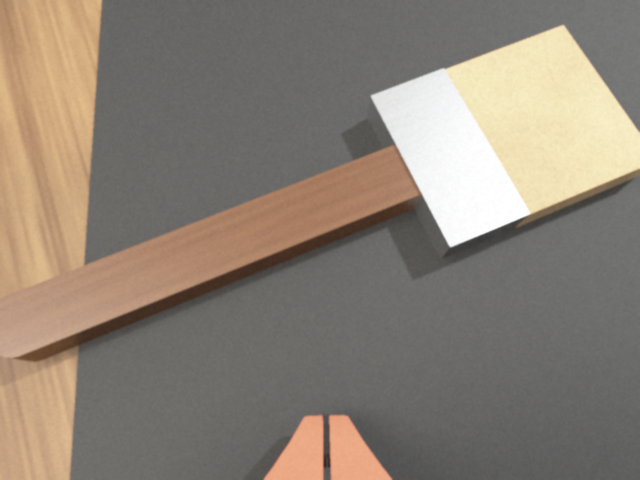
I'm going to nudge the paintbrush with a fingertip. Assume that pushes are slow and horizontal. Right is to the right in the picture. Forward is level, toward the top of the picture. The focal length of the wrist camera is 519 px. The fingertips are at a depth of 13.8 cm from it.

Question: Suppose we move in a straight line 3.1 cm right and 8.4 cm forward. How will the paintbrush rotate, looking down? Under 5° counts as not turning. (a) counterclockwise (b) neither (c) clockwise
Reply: b
